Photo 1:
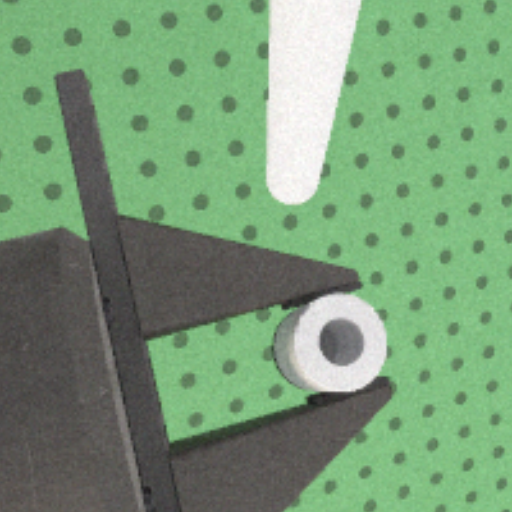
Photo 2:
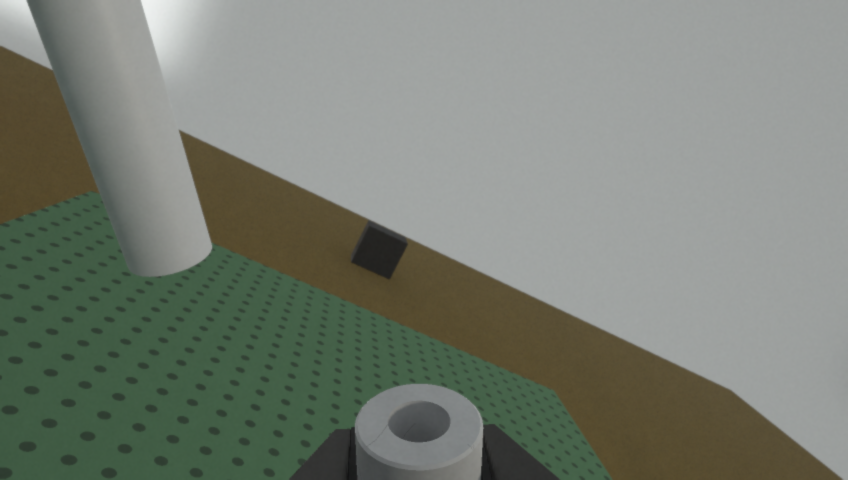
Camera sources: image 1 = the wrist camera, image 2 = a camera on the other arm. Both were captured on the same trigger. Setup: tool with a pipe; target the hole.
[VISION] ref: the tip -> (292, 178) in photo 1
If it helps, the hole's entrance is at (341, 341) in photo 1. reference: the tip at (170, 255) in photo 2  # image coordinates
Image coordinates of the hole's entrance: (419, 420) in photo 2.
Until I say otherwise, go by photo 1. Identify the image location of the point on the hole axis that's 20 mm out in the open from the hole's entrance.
(371, 335)
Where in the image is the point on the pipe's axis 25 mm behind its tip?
(299, 123)
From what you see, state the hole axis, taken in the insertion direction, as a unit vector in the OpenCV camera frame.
[-0.17, 0.30, 0.94]
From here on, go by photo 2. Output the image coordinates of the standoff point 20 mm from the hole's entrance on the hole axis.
(419, 291)
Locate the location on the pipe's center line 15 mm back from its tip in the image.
(124, 114)
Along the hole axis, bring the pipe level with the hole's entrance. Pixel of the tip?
(208, 471)
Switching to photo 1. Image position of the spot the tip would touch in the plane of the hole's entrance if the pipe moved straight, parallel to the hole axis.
(265, 214)
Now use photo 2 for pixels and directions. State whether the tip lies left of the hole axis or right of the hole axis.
Left
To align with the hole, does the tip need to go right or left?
Right
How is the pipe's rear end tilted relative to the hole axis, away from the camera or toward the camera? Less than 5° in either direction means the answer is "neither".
Toward
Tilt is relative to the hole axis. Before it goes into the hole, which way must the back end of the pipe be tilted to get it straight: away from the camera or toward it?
The back end must be tilted 7° away from the camera.
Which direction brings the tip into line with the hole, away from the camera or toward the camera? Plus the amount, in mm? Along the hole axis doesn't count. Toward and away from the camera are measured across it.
Away, 3.6 mm
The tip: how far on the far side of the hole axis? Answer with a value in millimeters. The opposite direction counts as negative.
-3.6
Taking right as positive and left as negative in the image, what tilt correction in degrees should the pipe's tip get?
-6°
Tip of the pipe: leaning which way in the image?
Right
